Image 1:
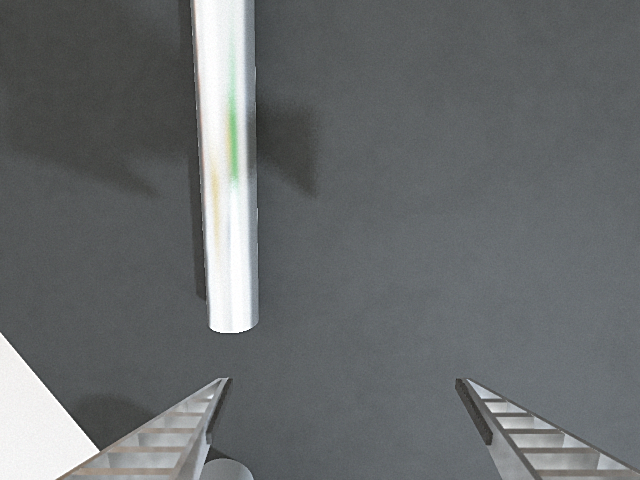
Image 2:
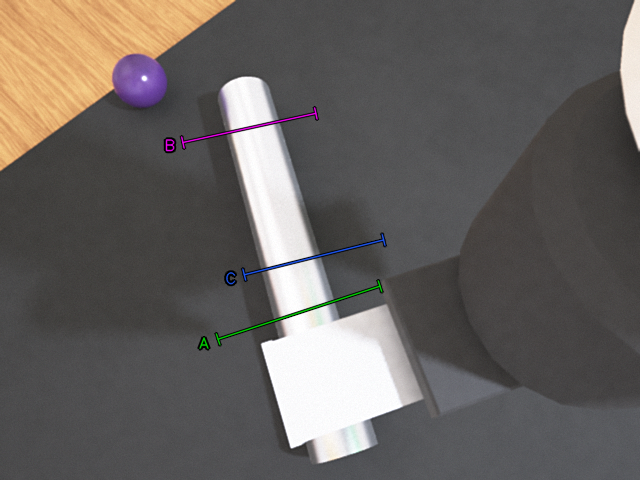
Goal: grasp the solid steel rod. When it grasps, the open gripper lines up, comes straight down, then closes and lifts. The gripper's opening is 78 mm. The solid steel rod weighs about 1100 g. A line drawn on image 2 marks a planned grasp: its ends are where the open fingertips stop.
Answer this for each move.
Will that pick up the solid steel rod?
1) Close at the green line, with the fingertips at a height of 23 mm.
No.
